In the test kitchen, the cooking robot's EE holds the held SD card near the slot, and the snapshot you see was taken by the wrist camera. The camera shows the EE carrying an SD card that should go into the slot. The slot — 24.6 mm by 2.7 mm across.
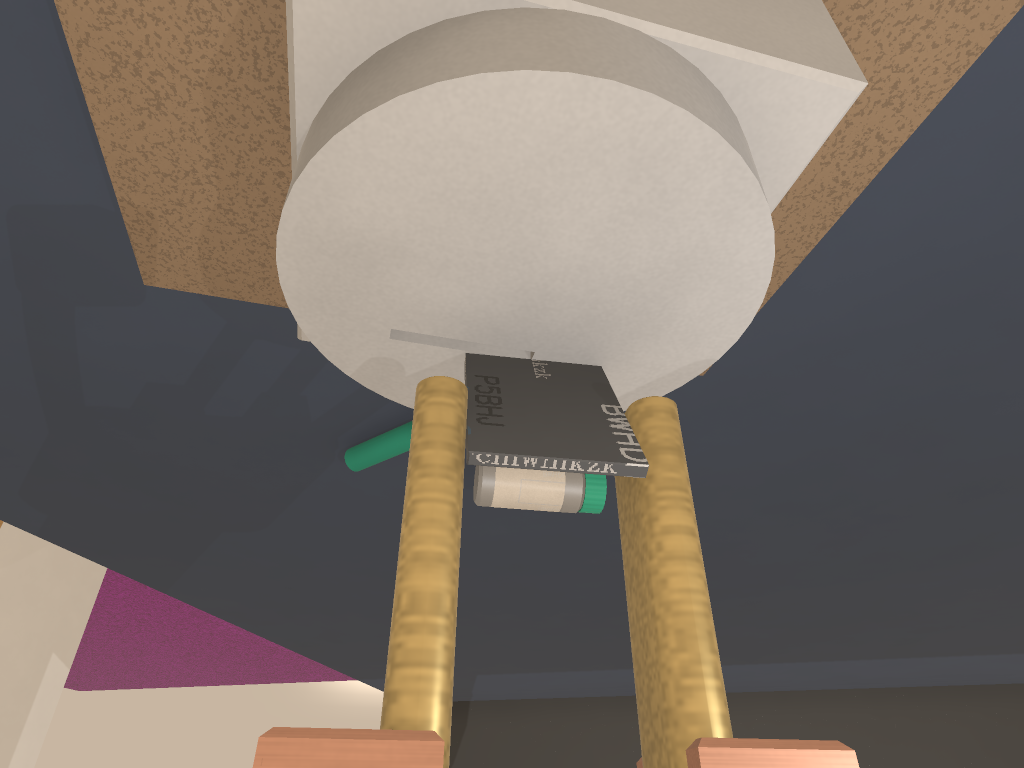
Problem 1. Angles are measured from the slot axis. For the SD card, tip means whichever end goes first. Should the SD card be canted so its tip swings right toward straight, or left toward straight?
Right
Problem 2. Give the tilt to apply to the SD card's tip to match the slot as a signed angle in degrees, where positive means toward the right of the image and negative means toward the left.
+4°
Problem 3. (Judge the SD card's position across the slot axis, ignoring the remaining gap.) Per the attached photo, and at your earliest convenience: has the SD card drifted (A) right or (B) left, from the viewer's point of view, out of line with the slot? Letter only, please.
A
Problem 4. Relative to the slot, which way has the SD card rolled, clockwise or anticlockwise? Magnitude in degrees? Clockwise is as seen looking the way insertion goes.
5° anticlockwise
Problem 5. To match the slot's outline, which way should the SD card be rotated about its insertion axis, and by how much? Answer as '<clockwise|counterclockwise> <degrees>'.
clockwise 5
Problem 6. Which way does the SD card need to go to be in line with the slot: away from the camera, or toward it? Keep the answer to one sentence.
It needs to go toward the camera.
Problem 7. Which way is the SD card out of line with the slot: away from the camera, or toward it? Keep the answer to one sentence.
It is out of line away from the camera.
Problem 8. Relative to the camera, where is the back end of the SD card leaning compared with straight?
Toward the camera
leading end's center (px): [533, 364]
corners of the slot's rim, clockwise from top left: [390, 328], [534, 352], [530, 361], [389, 338]
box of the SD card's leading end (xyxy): [464, 352, 601, 376]
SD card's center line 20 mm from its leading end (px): [547, 420]
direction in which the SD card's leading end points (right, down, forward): [-0.07, -0.45, 0.89]
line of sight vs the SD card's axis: 25°
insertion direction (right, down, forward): [0.01, -0.83, 0.56]
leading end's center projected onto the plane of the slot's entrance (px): [533, 361]
